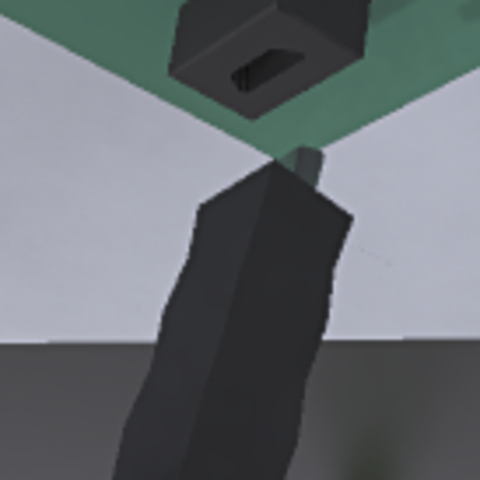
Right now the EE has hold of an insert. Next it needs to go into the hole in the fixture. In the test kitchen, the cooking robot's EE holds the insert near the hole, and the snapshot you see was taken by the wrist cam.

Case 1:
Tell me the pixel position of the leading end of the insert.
[290, 161]
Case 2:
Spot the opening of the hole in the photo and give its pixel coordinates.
[263, 69]
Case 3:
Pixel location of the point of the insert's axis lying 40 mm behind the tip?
[211, 429]
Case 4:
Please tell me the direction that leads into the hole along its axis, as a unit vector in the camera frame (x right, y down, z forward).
[0.07, -0.92, 0.38]
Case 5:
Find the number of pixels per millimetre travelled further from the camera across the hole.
4.5
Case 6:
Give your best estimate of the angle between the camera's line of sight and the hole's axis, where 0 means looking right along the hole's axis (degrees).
56.0 degrees
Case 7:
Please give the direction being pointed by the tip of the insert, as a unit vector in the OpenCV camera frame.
[0.15, -0.84, 0.52]
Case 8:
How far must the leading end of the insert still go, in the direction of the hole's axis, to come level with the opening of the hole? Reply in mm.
9 mm
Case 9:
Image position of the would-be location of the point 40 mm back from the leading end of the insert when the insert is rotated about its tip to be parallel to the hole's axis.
[249, 455]
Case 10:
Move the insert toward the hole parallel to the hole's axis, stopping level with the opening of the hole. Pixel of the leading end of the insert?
[298, 103]
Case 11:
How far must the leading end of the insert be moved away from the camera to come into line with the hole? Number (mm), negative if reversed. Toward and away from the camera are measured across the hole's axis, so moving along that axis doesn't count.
-6
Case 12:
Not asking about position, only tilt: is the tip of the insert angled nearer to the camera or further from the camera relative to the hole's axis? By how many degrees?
Further, 8.3 degrees
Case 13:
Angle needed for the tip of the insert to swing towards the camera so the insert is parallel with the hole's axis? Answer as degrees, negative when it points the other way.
+8.3
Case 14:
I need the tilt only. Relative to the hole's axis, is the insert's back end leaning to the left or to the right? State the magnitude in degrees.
Left, 6.7 degrees
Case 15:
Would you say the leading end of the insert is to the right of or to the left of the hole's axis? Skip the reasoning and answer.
Right
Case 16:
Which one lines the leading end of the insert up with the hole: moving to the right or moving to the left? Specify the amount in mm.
Left, 5 mm
